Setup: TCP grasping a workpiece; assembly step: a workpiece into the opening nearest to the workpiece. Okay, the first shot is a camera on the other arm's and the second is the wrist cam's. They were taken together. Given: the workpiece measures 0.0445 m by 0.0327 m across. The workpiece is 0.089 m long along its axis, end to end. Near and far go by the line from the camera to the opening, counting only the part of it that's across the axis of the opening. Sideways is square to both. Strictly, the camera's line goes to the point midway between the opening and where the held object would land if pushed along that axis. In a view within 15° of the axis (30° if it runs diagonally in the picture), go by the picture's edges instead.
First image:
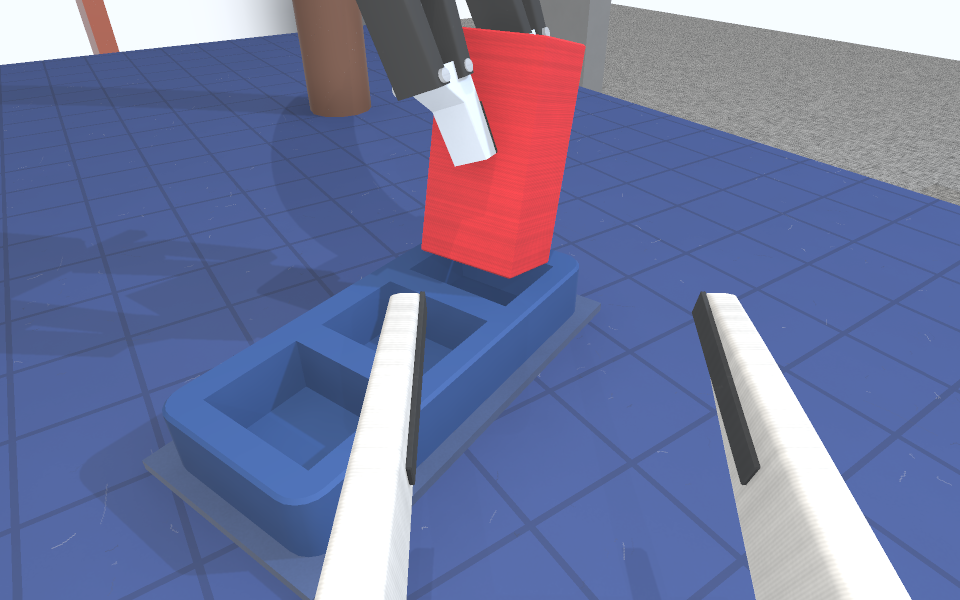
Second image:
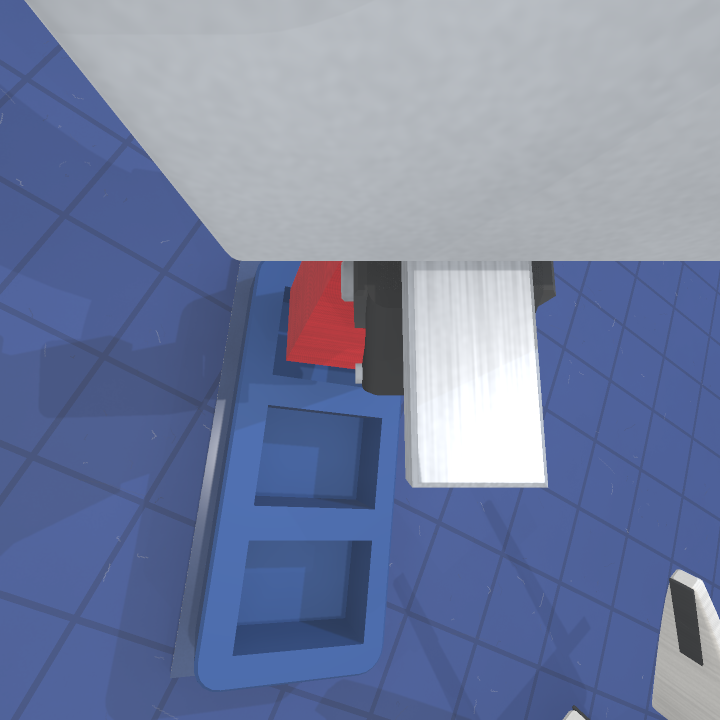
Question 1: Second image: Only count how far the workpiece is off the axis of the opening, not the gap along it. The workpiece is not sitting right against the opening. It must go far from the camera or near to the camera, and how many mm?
Near to the camera, by 2 mm.

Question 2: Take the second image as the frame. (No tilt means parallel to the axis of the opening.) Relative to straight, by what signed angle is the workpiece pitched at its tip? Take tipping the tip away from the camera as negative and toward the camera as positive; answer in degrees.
+8°

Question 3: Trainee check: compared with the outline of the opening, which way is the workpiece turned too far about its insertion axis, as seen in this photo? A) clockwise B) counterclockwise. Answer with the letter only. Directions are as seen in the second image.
B

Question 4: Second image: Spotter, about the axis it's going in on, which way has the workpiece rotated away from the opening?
Counterclockwise

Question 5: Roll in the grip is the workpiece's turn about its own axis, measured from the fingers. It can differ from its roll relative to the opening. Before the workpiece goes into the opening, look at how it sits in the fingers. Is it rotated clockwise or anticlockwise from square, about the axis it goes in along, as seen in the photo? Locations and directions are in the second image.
It's rotated clockwise from square.

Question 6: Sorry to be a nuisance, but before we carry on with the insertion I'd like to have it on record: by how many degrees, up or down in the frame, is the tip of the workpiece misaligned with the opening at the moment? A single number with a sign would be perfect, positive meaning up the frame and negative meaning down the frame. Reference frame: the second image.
-11°

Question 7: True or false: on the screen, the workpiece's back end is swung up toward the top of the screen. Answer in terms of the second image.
True

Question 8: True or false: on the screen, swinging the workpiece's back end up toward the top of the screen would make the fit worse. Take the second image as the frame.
True

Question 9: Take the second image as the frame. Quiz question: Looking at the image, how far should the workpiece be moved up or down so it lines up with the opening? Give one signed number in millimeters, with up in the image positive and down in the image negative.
-2 mm

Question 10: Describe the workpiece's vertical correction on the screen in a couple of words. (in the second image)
Move it down
